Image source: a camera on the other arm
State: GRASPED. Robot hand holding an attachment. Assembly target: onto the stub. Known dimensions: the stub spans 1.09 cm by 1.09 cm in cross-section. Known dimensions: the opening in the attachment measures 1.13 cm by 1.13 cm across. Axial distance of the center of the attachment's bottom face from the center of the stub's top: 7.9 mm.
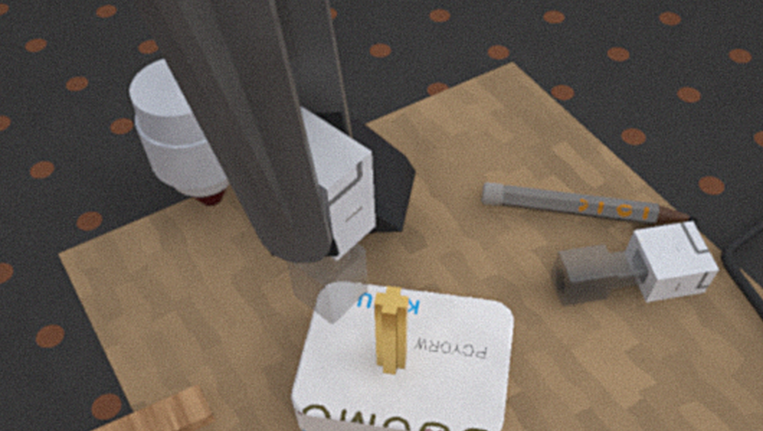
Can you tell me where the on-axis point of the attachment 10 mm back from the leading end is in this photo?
(328, 273)
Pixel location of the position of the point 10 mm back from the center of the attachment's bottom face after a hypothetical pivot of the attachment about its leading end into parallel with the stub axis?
(328, 272)
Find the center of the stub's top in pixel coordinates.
(391, 299)
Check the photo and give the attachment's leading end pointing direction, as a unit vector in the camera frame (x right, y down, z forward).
[0.03, 0.44, 0.90]
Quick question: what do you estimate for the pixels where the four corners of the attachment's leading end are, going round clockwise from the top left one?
(292, 295), (330, 261), (370, 290), (332, 325)
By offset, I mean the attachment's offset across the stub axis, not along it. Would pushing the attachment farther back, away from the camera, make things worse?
No
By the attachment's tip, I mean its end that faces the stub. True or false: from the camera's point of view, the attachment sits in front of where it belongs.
True
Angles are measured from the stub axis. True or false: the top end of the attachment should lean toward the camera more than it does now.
False
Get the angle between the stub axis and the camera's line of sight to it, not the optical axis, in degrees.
37
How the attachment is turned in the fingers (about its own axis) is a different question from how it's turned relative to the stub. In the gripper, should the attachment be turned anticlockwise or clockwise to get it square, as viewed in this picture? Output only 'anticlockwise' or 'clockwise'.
anticlockwise
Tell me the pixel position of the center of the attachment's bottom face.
(331, 292)
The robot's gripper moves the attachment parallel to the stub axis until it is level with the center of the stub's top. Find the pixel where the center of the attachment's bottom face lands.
(333, 307)
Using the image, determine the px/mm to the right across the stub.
3.0
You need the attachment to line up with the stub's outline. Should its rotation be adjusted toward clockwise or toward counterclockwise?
It should be adjusted toward counterclockwise.
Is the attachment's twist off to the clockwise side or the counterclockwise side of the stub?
clockwise
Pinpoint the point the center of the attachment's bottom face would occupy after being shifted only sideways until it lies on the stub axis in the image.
(391, 284)
